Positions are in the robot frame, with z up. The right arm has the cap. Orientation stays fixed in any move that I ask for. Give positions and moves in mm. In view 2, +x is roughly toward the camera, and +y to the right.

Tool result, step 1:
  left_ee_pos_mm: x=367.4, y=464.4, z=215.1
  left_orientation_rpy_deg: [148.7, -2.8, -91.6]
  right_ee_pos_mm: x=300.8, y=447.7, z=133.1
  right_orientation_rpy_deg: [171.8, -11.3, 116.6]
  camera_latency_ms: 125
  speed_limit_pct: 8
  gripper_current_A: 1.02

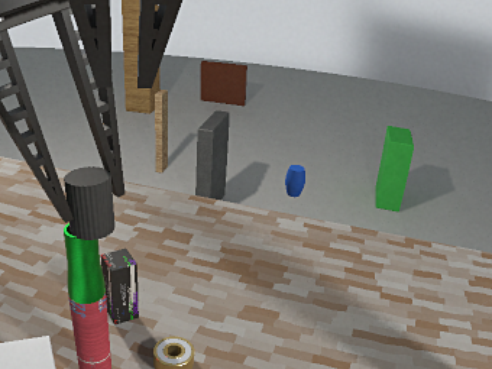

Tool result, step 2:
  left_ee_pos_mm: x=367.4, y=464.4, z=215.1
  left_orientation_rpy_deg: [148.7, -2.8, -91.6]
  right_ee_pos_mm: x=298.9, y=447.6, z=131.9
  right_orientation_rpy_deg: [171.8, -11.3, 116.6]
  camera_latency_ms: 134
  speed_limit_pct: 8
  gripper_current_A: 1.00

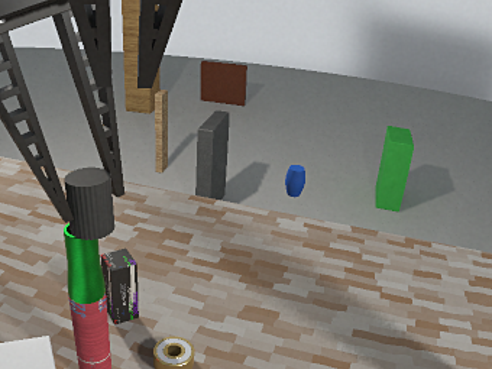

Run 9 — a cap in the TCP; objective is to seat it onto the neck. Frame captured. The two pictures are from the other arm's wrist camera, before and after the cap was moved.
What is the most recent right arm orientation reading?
[171.8, -11.3, 116.6]
